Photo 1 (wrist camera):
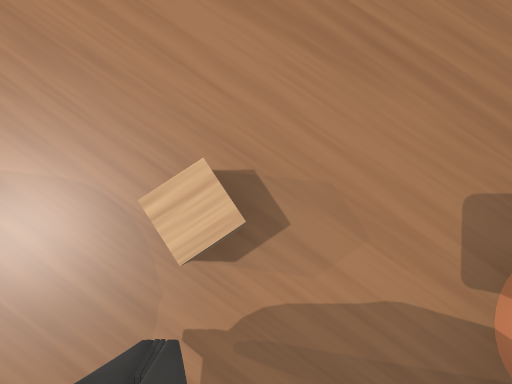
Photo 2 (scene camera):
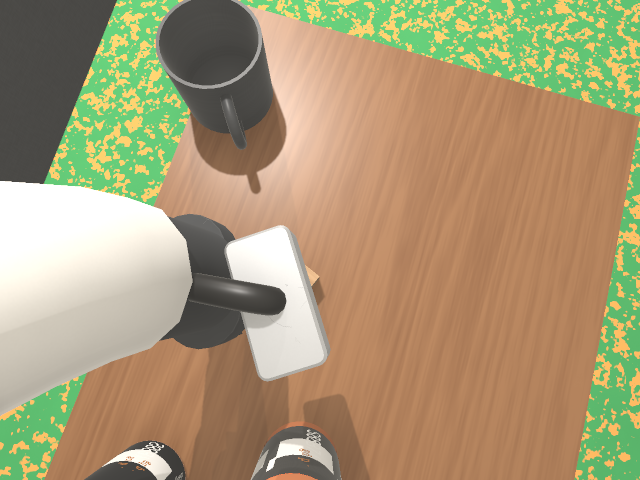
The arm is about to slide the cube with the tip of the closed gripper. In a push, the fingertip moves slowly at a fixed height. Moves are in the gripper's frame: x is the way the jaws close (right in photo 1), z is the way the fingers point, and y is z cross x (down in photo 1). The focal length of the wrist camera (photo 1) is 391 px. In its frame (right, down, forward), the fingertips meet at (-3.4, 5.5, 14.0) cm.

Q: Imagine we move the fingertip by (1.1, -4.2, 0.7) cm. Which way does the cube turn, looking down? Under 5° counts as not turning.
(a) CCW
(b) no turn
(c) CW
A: b

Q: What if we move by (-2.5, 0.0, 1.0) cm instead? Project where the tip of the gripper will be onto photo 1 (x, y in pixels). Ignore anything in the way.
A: (100, 333)

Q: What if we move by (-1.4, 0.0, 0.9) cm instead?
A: (128, 335)
